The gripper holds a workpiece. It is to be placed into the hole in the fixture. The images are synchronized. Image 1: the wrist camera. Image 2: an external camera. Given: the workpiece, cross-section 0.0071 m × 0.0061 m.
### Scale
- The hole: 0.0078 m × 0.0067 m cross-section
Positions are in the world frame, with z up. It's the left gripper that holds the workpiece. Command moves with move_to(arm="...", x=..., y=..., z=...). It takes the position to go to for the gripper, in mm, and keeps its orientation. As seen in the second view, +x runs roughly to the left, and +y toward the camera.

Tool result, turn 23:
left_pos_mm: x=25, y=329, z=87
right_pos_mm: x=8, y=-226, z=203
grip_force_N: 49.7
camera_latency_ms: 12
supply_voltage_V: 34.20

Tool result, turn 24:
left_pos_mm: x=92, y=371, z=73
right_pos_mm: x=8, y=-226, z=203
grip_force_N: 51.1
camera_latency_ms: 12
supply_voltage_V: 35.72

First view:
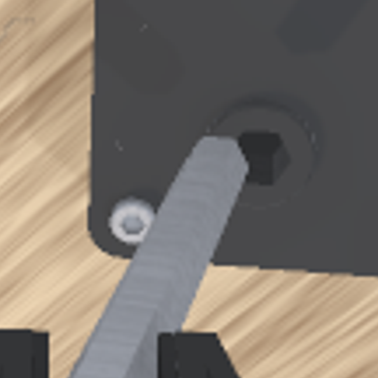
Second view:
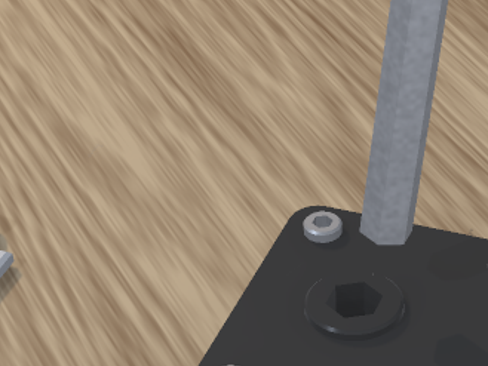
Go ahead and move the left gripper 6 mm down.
move_to(arm="left", x=92, y=371, z=67)
